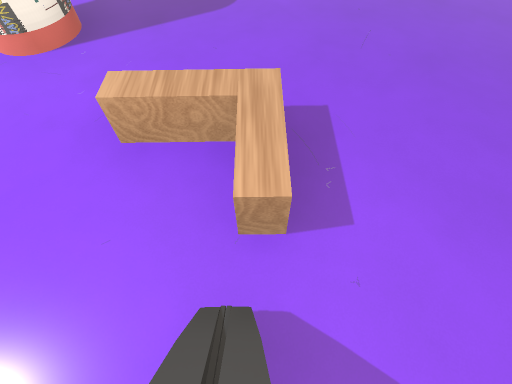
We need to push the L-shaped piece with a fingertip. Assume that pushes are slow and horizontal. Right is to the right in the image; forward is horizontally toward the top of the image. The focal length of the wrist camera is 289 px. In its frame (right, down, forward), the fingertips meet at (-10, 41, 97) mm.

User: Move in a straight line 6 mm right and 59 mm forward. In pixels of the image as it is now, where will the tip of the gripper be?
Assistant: (248, 175)

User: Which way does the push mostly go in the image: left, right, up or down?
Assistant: up

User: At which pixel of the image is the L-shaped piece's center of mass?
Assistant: (219, 127)

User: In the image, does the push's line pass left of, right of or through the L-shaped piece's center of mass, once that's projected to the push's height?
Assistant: Right of it

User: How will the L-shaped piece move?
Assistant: It slides, and turns counterclockwise by about 10° (seen from above).
